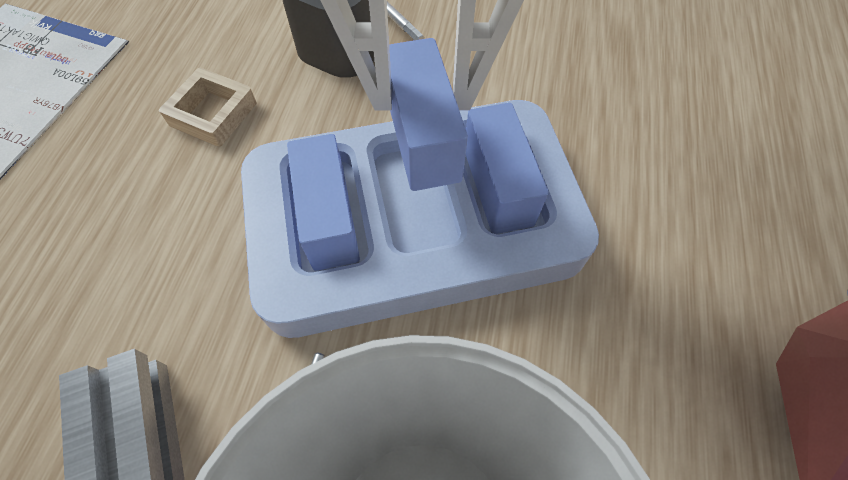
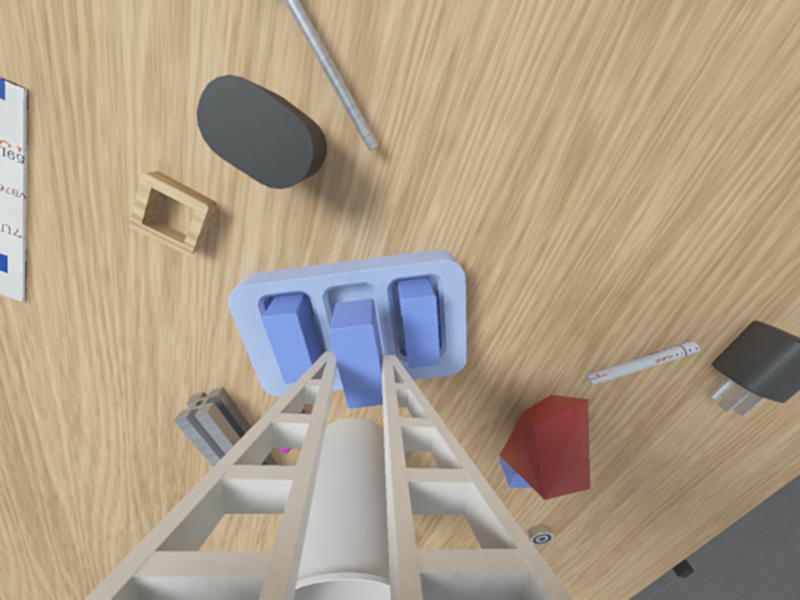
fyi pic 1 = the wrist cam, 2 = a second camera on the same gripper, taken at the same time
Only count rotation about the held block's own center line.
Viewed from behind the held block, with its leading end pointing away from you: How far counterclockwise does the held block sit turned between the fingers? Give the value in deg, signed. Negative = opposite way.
13
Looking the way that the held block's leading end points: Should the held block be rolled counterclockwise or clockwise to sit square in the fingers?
Clockwise
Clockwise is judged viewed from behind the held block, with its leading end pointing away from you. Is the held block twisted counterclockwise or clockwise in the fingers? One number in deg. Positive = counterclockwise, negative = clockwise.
13
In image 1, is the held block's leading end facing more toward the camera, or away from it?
Away
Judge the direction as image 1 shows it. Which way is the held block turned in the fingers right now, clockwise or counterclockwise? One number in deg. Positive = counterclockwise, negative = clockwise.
13
